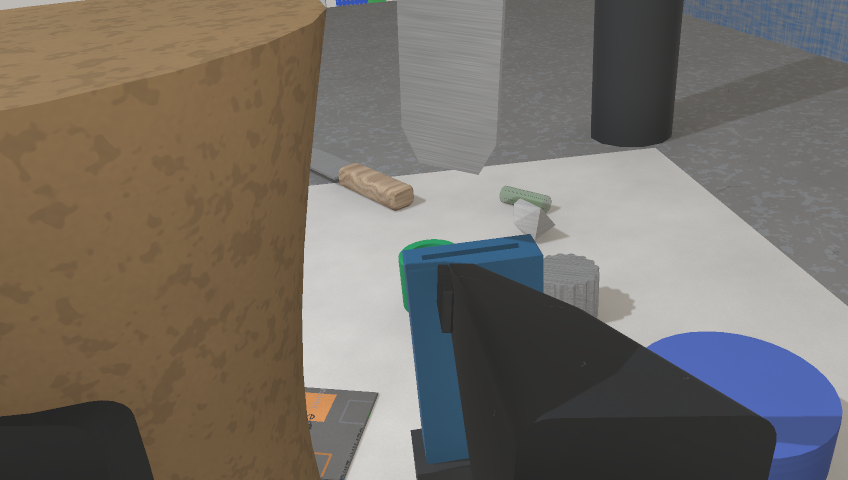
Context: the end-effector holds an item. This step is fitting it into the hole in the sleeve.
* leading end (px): [448, 167]
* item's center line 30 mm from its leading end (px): [449, 30]
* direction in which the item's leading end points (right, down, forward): [0.02, 0.82, 0.57]
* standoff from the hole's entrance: 20 mm
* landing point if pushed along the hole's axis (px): [454, 248]
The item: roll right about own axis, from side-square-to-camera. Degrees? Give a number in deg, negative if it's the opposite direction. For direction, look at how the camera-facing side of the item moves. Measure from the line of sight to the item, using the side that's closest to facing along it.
-23.6
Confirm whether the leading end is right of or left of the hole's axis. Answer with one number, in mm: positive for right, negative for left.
-4
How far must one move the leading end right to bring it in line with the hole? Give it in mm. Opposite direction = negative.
4
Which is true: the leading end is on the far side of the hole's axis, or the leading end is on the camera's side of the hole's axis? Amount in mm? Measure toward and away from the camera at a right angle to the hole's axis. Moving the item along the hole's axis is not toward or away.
far side, 2 mm
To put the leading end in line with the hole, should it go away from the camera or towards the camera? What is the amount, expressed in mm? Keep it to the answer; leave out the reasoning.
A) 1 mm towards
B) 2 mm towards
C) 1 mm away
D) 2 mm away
B
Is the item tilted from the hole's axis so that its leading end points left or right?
left
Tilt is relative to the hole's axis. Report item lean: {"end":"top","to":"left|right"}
{"end":"top","to":"right"}
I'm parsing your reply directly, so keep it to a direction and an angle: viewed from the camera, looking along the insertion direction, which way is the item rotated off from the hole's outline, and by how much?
clockwise 32.8°
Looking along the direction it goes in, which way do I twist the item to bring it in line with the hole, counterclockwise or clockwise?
Twist it 32.8° counterclockwise.
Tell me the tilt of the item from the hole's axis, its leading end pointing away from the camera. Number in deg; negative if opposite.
7.7
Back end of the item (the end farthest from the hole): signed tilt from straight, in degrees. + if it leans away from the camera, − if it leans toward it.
-7.7°
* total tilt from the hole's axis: 8.6°
